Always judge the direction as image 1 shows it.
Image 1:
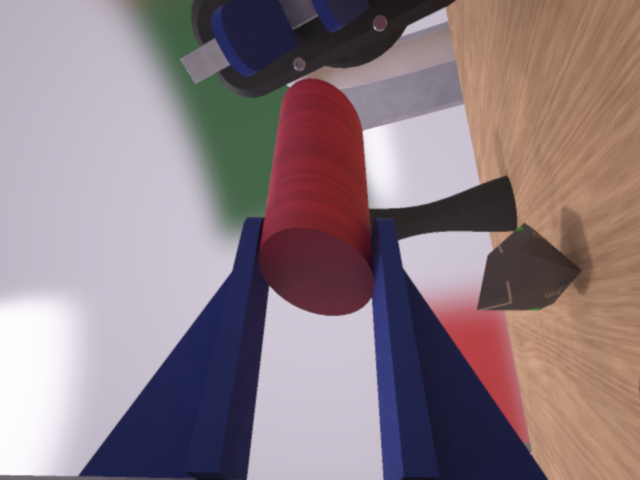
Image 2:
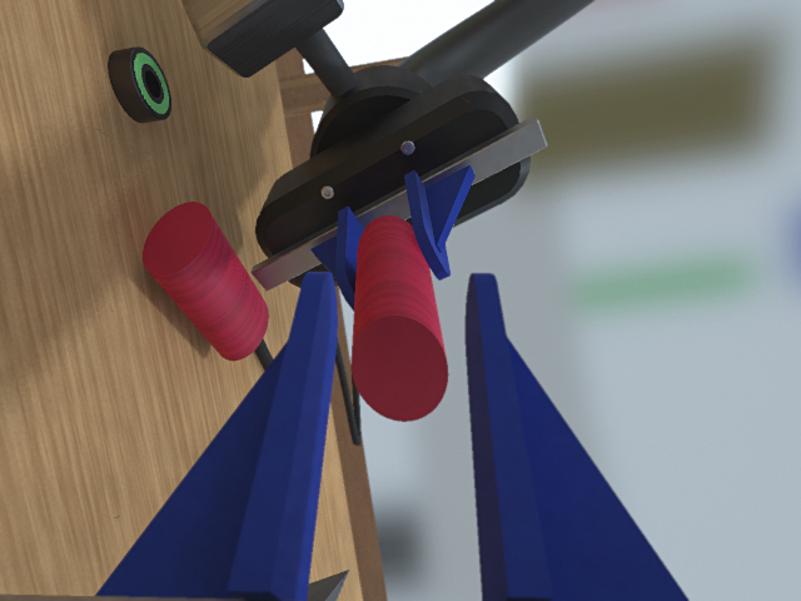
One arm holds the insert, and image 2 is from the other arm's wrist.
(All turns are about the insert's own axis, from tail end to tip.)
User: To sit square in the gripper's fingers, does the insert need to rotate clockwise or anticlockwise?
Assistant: clockwise
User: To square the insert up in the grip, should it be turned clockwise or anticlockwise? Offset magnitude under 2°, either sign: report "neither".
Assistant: clockwise
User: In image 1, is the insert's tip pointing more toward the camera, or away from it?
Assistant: away
